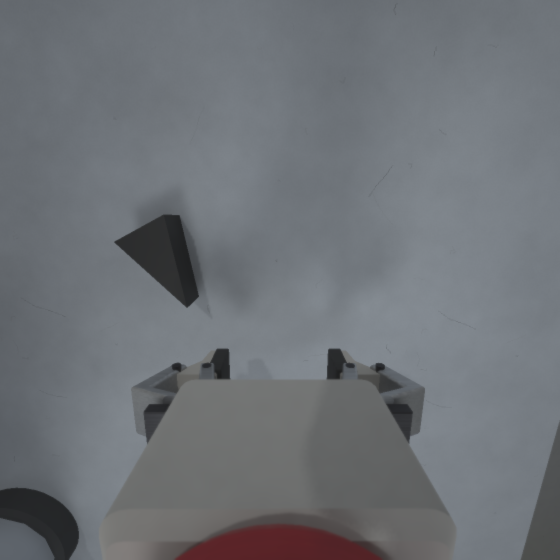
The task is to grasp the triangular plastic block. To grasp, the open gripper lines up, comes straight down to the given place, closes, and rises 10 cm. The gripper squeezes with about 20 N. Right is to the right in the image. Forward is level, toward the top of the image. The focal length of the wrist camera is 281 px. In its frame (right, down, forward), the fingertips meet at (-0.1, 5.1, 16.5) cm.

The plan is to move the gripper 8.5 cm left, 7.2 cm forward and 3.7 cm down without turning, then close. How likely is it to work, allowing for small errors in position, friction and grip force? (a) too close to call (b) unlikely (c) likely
c

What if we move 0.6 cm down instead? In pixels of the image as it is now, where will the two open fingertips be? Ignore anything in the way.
(231, 361) and (325, 361)

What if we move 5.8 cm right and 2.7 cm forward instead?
(331, 322) and (431, 322)
